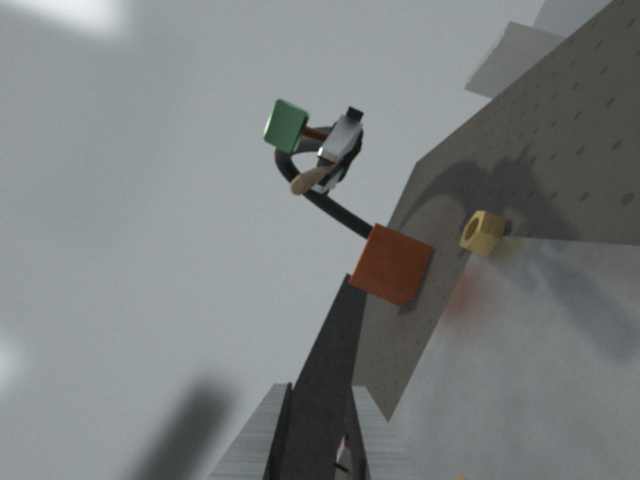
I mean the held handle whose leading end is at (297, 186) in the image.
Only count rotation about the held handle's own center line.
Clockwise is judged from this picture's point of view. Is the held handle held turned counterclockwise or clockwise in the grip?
clockwise
